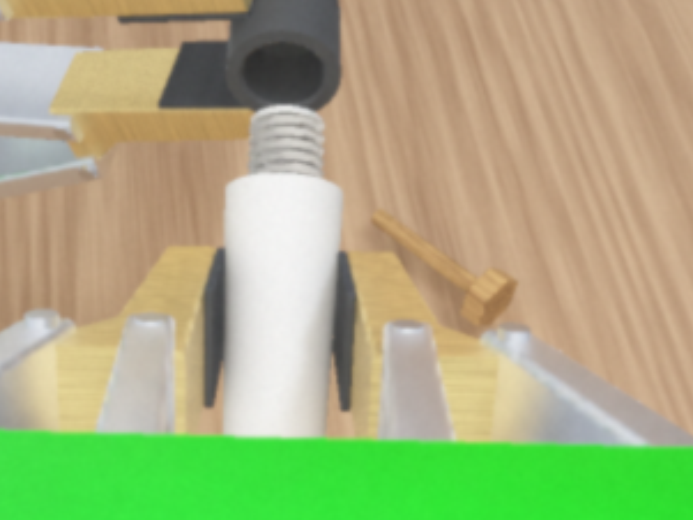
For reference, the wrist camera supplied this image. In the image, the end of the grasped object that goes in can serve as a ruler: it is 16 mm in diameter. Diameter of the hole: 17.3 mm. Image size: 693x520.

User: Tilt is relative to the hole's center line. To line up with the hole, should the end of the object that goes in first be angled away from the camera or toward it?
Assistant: away
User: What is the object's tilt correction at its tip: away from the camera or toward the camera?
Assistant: The tip needs 21° away from the camera.
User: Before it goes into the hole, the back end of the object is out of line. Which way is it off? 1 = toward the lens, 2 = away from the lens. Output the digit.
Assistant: 2
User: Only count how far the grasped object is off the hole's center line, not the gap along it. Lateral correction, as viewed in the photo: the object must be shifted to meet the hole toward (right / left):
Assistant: Left
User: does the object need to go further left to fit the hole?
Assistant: yes
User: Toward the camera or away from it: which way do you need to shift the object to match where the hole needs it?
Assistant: Toward
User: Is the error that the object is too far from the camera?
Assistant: Yes
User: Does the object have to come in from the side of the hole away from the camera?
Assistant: Yes
